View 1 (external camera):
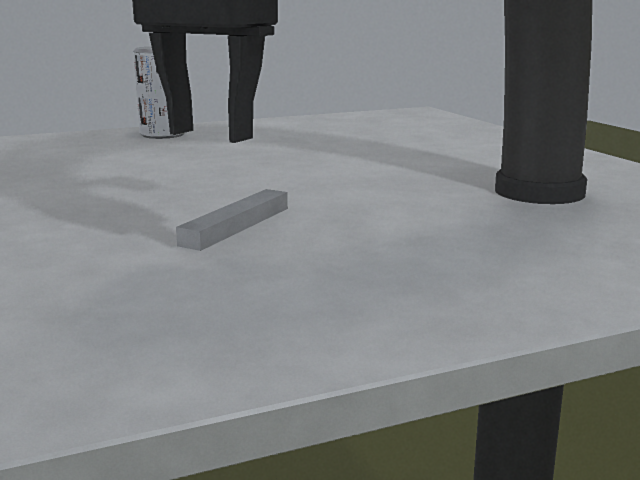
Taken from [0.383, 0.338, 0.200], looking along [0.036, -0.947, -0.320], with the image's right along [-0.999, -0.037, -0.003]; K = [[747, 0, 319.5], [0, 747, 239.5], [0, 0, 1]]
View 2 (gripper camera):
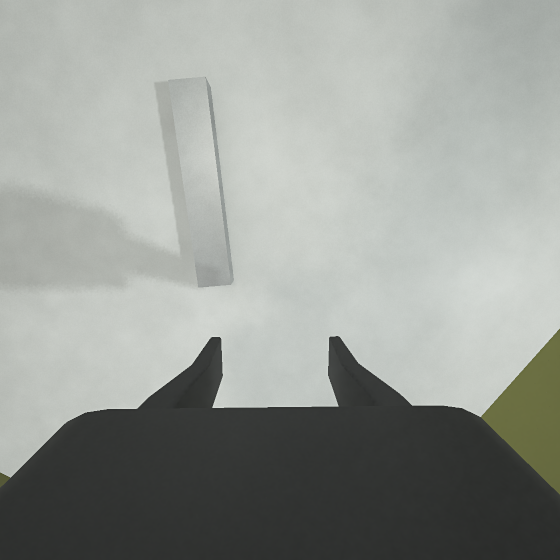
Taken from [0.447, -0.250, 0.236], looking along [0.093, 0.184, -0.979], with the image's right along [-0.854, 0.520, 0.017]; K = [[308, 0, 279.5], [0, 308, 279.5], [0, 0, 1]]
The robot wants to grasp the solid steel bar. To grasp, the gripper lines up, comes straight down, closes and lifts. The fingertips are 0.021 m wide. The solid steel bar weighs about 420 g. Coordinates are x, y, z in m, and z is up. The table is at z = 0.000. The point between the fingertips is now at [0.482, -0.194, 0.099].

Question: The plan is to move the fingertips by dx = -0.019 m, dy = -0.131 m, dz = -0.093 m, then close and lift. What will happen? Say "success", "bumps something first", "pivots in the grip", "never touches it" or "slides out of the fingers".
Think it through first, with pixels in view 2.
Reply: Open fingertips: [162, 133] and [236, 133]
Their height above the table: 0.006 m
Way in: clear.
The fingers overlap it by 0.010 m from their tips.
Width at the pads: 0.025 m
Once gripped, the pads press on it head-on.
Weight: about 420 g
Center of mass: [204, 190], 0.038 m horizontally from the middle of where it's gripped
The pads can hold that.
Answer: success
